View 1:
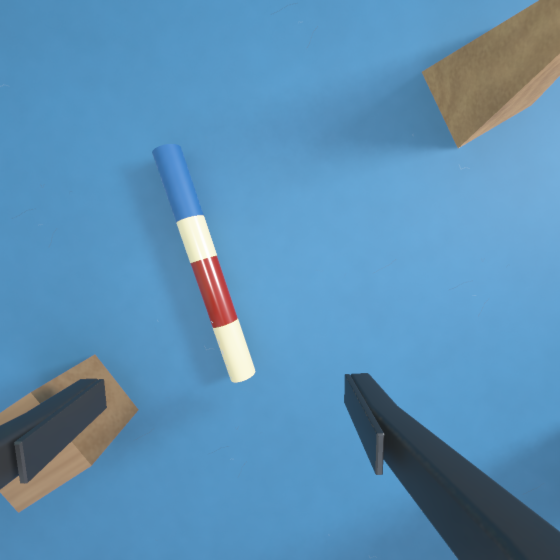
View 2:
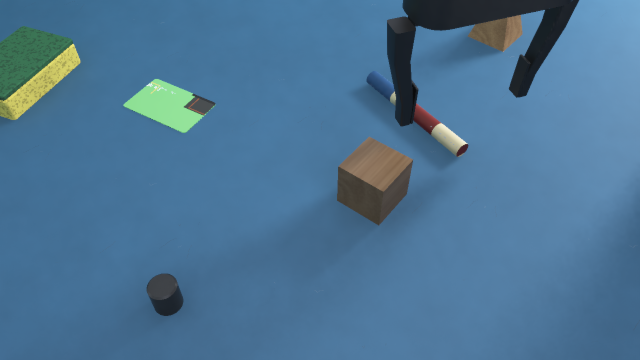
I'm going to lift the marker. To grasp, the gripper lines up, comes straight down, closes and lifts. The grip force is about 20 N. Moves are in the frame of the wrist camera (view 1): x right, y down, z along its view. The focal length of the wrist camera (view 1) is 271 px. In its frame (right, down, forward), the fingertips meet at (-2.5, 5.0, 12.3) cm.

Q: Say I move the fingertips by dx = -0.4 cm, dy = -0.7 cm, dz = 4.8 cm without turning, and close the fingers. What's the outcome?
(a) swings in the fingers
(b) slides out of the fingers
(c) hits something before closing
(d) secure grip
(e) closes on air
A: d

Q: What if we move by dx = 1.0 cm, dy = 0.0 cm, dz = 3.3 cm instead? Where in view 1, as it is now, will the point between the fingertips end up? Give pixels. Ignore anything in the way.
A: (254, 367)

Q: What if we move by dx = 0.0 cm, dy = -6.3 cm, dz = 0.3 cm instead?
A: (227, 253)

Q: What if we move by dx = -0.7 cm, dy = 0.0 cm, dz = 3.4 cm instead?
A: (225, 367)

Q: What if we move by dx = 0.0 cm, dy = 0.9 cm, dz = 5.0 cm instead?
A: (241, 372)

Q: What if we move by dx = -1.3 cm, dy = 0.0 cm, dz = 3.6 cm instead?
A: (215, 365)

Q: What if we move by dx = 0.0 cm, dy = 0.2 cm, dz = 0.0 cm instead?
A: (224, 395)

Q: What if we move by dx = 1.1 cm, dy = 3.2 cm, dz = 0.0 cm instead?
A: (250, 461)
